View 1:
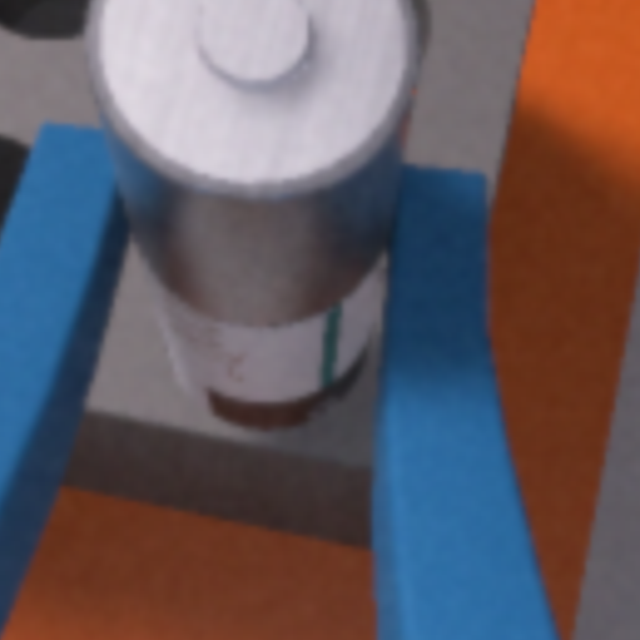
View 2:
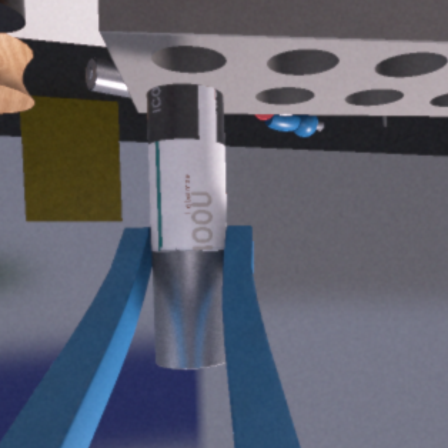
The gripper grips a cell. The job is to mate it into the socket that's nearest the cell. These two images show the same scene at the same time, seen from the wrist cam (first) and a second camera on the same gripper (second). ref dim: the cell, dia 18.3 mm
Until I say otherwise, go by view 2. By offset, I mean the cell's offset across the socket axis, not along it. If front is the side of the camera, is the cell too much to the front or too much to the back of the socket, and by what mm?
Too much to the front, 6.7 mm.
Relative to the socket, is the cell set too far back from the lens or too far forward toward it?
Too far forward toward the lens, 6.7 mm.
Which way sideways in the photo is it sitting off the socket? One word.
left
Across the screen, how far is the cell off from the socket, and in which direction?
1.2 mm to the left
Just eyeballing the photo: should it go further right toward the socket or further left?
It should go further right.
